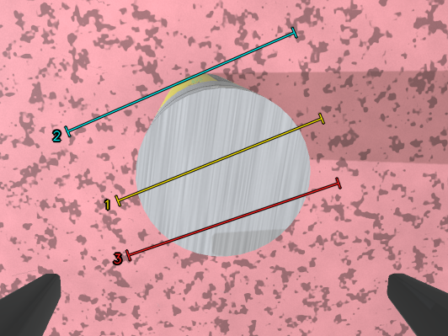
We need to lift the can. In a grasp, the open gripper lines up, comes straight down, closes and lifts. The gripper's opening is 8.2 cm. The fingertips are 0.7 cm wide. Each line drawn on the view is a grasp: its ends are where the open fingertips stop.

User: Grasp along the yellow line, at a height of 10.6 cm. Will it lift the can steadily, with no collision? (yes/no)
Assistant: yes
